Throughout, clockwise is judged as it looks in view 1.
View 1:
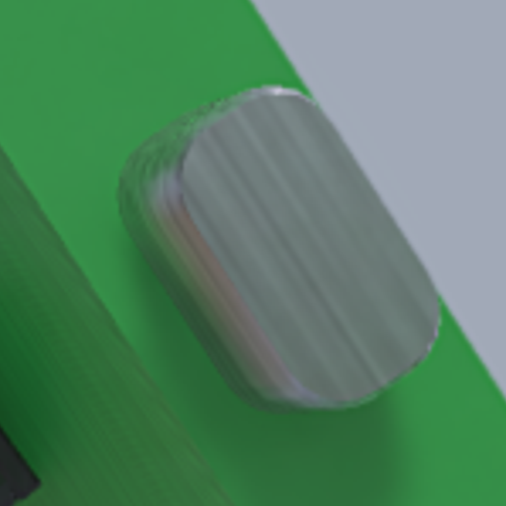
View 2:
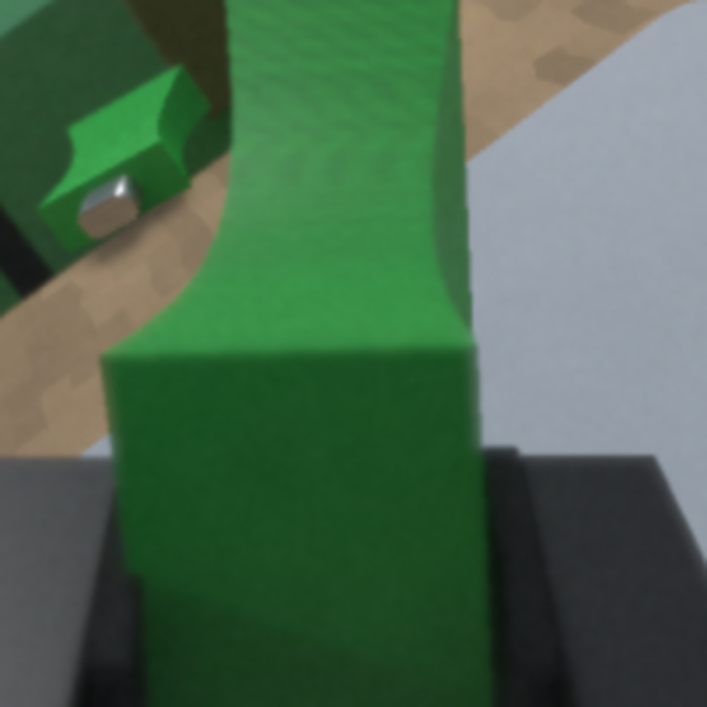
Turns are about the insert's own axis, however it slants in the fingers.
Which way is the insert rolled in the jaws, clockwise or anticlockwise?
clockwise
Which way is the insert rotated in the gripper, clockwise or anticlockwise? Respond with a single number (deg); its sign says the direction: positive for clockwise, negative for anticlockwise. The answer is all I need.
4
